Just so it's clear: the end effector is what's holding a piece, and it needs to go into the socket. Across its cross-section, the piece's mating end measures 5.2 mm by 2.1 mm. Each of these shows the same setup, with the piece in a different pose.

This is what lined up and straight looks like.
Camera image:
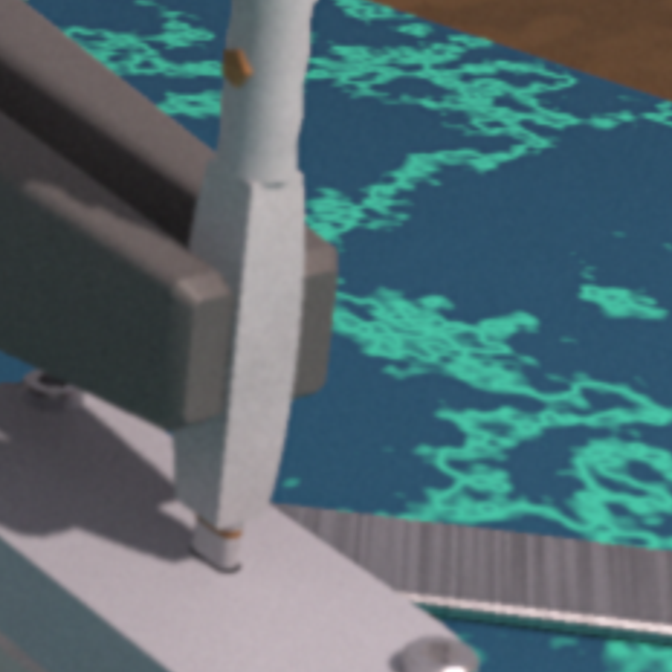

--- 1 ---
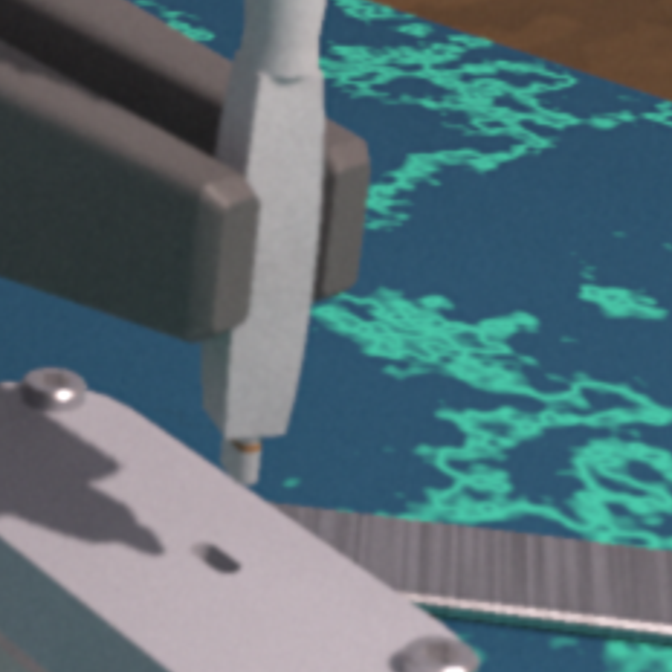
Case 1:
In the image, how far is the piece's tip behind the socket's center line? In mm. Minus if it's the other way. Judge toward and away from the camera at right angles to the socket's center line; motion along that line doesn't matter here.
-2.9
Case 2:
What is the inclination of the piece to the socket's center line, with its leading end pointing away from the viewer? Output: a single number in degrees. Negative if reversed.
-1
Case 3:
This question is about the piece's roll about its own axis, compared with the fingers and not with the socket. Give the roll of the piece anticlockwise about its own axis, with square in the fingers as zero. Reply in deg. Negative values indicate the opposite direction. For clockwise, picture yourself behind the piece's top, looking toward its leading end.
-26
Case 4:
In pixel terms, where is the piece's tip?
(238, 471)
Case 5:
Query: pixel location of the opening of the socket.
(215, 557)
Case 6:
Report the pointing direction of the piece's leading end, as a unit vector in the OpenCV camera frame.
[-0.04, 0.89, 0.44]
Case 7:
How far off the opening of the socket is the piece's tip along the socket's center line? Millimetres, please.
10.2 mm

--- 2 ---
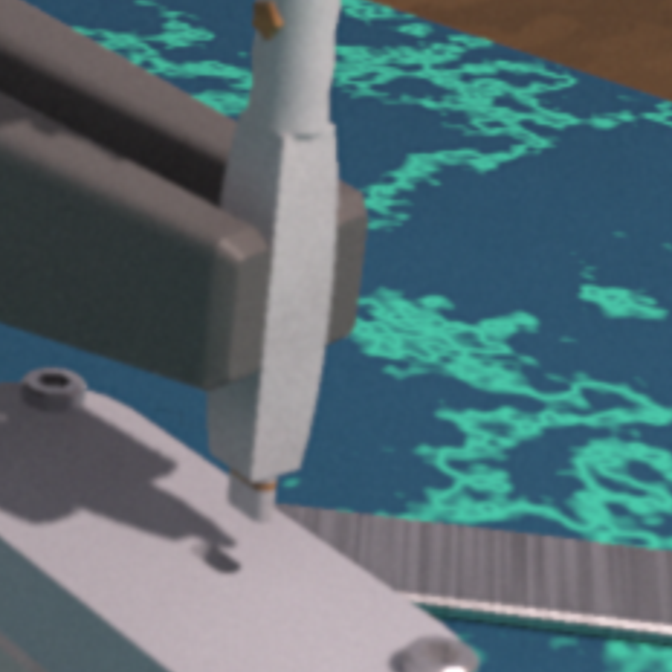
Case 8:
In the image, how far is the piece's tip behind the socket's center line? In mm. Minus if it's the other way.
2.4
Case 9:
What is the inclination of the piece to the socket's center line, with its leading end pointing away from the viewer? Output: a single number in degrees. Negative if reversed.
1
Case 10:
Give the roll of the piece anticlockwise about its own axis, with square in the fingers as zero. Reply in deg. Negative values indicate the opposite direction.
-11
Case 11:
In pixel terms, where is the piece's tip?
(249, 509)
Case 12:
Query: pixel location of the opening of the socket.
(215, 557)
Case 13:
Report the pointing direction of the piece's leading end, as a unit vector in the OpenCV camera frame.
[-0.03, 0.88, 0.47]
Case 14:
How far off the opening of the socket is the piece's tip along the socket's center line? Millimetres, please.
3.9 mm

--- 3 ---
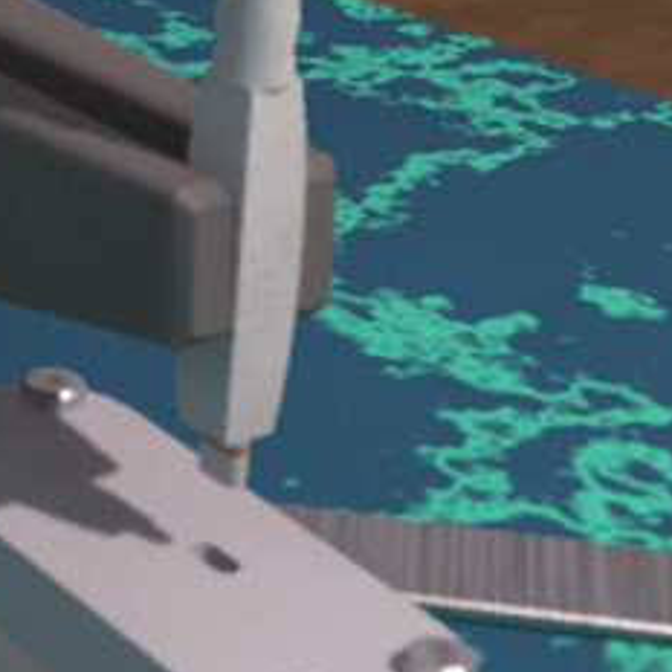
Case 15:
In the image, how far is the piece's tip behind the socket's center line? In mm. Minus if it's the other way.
-0.1
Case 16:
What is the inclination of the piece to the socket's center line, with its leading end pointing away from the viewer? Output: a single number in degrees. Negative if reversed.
0
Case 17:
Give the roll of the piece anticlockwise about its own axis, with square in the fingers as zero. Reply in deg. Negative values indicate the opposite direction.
0
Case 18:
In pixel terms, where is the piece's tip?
(222, 476)
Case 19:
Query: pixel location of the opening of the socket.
(215, 557)
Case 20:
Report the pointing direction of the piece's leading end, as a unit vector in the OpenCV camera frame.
[-0.02, 0.89, 0.45]
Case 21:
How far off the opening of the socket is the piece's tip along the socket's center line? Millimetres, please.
8.2 mm

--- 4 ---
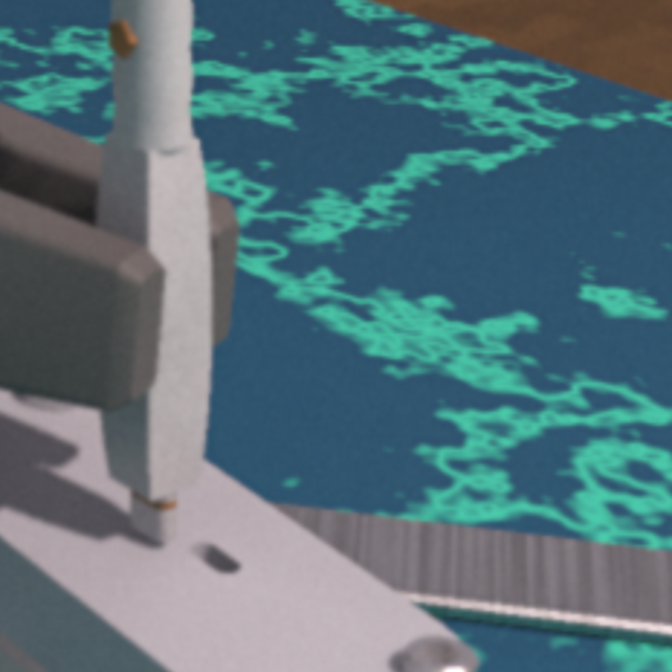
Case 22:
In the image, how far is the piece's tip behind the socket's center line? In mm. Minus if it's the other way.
2.2
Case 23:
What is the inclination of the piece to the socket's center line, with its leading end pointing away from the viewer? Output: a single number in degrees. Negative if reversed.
-1
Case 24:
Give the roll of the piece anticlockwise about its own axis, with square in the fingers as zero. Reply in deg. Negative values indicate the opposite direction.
-23
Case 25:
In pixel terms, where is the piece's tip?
(153, 530)
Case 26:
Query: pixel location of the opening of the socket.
(215, 557)
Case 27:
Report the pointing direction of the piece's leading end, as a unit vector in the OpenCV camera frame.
[0.04, 0.91, 0.42]
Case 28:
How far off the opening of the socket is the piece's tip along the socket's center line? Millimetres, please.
0.9 mm

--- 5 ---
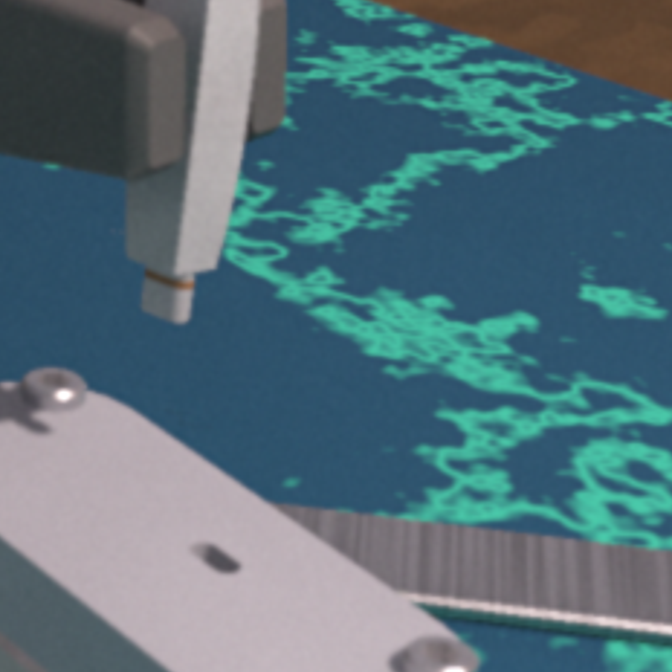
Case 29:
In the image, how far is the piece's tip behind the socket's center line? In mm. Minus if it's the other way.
14.4
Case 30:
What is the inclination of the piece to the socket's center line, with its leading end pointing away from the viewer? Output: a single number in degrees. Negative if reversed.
-8
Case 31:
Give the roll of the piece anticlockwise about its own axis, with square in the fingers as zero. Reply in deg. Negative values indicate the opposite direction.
0
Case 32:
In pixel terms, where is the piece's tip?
(164, 314)
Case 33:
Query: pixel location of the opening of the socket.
(215, 557)
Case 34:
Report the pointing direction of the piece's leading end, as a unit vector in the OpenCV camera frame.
[-0.09, 0.94, 0.34]
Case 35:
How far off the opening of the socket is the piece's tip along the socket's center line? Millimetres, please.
16.4 mm
